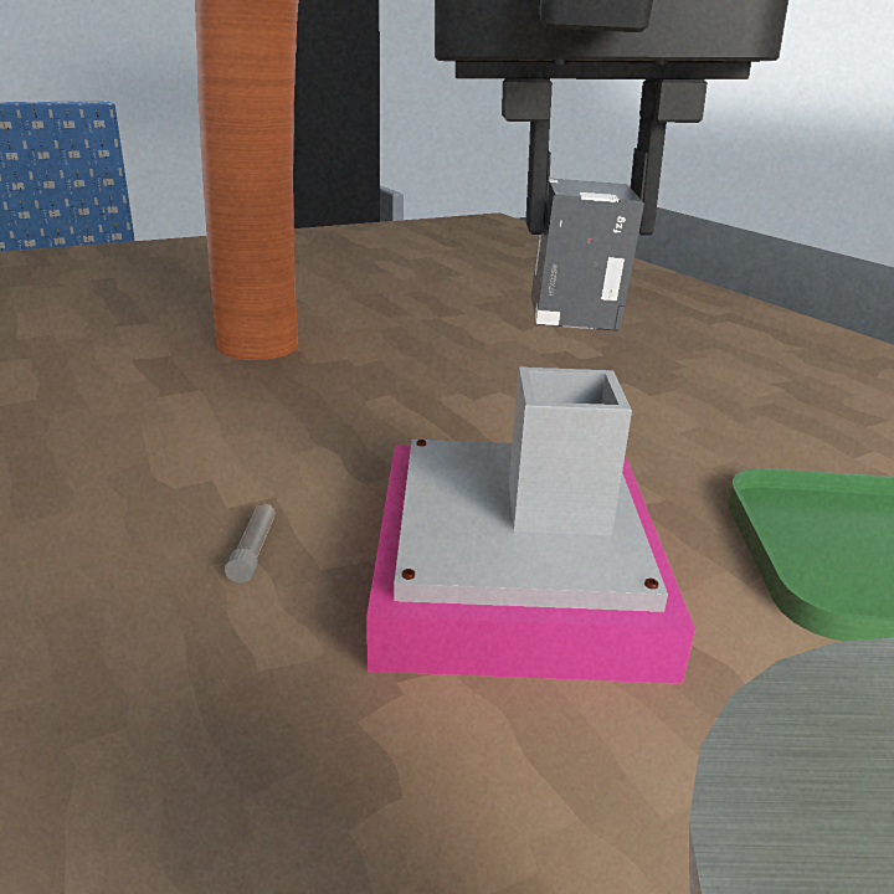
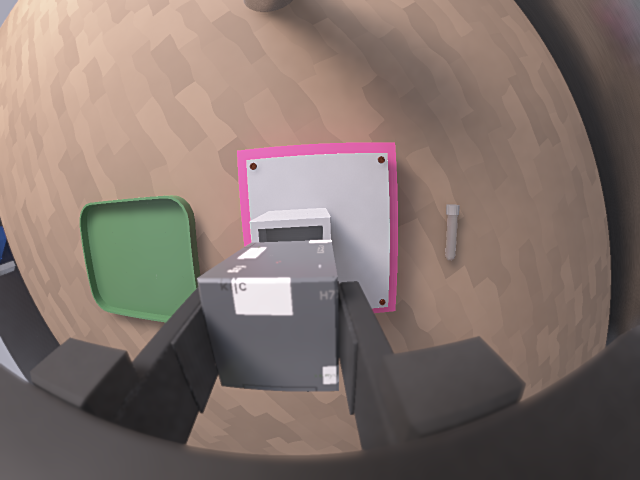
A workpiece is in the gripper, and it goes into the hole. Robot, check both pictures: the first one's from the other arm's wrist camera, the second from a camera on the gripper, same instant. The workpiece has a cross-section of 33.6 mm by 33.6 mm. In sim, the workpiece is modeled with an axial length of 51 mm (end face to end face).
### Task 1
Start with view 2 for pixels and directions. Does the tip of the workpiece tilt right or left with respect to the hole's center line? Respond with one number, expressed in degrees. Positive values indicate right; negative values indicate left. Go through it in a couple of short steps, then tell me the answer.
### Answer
Tip at x=292, y=279
50 mm back along its center line: x=270, y=342
If it were straight, that would be at x=277, y=348
The difference has a component of 8.9 px left
At about 4.04 px/mm, that's 8.9 / 4.04 = 2.2 mm
Its tail end leans asin(2.2 / 50) = 3° that way, so its tip points right
=> 3
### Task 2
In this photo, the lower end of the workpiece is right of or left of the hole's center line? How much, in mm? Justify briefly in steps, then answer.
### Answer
Tip at x=292, y=279, hole at x=292, y=258
Gap along the axis ≈ 32.7 mm
Pushed straight in, it lands at x=297, y=259
Its miss has a component of 5.2 px right
Scale that way ≈ 1.82 px/mm
Offset = 5.2 / 1.82 = 2.9 mm
=> right, 2.9 mm
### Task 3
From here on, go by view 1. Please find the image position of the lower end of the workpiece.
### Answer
x=573, y=314
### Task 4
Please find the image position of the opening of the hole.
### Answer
x=571, y=387
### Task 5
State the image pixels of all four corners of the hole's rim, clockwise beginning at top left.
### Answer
x=528, y=370, x=605, y=373, x=619, y=405, x=535, y=401
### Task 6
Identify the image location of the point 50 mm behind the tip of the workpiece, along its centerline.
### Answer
x=592, y=191
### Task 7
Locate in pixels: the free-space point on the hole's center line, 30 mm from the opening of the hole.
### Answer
x=579, y=320
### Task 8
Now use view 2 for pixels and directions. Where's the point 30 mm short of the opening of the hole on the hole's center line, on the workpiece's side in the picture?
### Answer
x=286, y=277
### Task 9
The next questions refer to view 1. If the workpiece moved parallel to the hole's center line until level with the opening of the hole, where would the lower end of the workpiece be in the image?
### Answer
x=565, y=386
